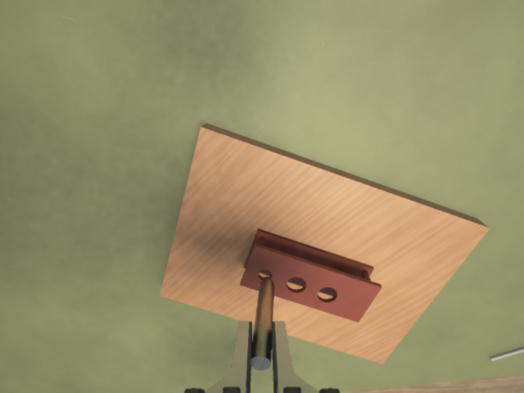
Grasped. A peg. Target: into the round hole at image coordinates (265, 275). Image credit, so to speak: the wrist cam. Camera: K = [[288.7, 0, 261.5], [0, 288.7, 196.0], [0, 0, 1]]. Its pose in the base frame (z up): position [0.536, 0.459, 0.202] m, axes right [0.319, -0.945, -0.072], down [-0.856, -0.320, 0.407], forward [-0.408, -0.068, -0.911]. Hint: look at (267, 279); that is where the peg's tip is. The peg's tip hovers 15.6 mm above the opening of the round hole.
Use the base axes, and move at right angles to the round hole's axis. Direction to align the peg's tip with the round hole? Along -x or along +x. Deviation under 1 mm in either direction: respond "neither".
-x
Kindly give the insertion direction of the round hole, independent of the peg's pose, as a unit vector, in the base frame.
[0.00, 0.00, -1.00]
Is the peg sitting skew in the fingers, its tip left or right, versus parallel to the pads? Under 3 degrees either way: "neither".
Right
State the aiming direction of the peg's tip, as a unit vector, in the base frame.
[0.00, 0.00, -1.00]
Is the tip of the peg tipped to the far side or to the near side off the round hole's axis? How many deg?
0.0 degrees
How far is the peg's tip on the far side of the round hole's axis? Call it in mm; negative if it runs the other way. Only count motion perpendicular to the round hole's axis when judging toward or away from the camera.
-9.1
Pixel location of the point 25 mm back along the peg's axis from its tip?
(264, 309)
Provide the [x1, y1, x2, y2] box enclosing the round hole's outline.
[257, 269, 272, 280]
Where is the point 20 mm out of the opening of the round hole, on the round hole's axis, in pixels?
(263, 295)
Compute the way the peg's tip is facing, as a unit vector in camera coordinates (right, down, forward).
[0.07, -0.41, 0.91]
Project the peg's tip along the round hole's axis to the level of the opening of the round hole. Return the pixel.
(268, 264)
